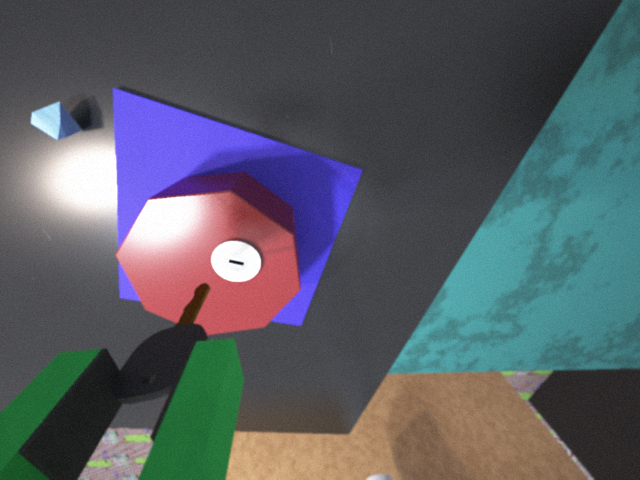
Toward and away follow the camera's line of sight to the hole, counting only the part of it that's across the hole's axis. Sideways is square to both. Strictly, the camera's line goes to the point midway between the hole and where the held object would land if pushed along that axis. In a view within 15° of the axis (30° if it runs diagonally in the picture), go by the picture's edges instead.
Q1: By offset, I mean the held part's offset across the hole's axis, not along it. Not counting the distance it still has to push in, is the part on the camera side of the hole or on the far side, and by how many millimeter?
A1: On the far side, 6.3 mm.
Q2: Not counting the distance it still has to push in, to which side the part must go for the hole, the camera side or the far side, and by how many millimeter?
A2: To the camera side, 6.3 mm.
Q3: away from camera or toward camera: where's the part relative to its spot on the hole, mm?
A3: away from camera, 6.3 mm
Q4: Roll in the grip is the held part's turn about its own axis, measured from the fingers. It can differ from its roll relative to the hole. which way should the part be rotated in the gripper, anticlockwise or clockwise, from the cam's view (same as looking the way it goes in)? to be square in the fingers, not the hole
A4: clockwise
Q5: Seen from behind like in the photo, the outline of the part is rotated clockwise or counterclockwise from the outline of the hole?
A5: counterclockwise
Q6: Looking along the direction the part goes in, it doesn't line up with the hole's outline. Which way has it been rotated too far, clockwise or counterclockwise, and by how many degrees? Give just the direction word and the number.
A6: counterclockwise 28.9
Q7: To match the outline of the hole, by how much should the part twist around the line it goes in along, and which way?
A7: Clockwise, 28.9°.
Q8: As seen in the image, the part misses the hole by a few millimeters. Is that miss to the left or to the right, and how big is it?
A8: To the left, 10.7 mm
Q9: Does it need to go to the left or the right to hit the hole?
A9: right
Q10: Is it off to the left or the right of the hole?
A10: left
